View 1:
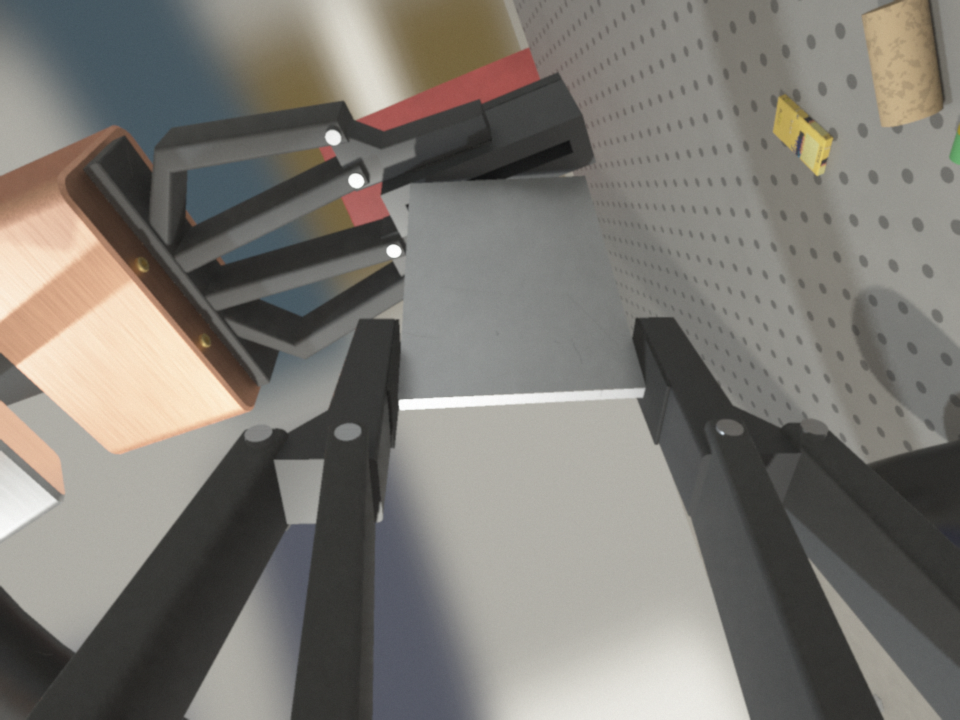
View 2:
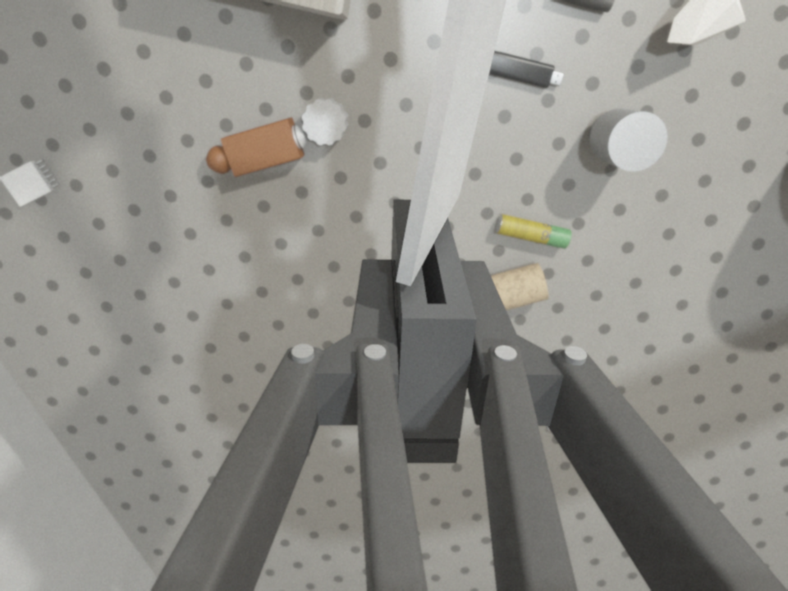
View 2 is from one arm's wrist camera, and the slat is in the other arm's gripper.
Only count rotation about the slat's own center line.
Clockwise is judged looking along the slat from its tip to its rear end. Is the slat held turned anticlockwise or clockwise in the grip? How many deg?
clockwise, 2.9 degrees
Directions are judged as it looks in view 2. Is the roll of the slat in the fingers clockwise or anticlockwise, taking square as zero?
anticlockwise
